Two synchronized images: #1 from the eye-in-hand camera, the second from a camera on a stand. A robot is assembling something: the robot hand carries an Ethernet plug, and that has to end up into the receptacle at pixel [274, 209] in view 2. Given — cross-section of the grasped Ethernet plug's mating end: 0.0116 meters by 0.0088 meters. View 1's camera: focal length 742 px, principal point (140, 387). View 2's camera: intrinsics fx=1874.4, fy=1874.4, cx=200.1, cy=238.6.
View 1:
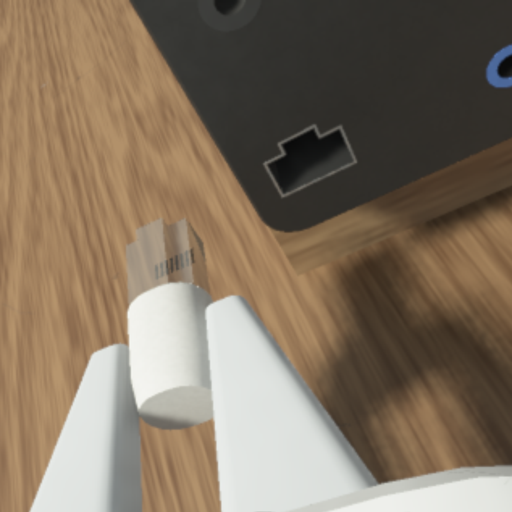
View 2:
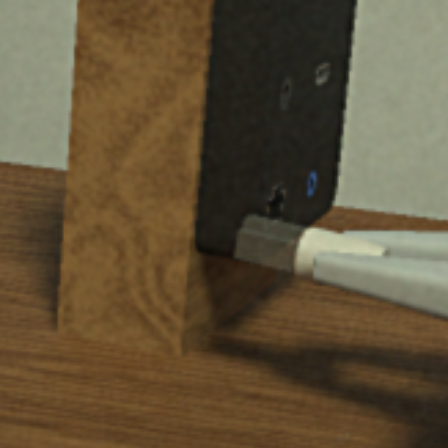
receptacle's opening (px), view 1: (310, 162)
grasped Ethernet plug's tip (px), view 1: (164, 243)
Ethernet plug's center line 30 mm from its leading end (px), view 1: (178, 385)
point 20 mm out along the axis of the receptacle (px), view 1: (335, 247)
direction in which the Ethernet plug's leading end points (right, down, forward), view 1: [-0.05, -0.82, 0.58]
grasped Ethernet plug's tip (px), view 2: (244, 238)
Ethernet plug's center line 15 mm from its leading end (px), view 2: (303, 253)
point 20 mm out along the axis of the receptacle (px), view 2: (351, 223)
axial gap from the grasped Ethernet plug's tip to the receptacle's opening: 1.6 mm
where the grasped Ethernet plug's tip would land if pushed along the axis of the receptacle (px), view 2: (237, 237)
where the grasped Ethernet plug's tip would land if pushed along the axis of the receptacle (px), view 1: (163, 236)
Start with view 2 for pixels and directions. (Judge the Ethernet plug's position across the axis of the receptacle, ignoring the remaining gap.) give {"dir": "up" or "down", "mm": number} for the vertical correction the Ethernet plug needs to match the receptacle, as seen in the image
{"dir": "up", "mm": 8.4}
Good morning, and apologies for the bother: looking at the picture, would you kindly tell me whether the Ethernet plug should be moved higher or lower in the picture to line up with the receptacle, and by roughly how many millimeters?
Higher, by 8.4 mm
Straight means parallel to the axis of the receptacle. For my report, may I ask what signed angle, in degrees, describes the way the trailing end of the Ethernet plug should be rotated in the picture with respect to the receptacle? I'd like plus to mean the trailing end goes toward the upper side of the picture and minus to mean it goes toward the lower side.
+3°
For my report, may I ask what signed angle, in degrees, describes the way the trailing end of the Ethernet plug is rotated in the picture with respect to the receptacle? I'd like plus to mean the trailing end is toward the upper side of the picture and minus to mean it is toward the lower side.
-3°
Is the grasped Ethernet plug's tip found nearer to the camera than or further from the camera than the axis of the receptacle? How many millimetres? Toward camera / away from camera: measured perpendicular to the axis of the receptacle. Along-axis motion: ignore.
nearer, 25.7 mm
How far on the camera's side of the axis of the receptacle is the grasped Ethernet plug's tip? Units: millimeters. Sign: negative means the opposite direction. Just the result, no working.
+25.7
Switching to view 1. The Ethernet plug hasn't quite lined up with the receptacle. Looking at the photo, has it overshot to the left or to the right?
It has overshot to the left.
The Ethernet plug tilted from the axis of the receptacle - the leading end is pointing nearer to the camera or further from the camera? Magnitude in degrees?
nearer, 3°
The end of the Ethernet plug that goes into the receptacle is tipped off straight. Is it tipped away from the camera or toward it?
toward
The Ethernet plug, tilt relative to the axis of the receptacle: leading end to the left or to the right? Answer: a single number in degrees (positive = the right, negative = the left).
0
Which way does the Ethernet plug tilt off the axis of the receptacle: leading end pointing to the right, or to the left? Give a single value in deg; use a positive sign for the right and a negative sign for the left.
0
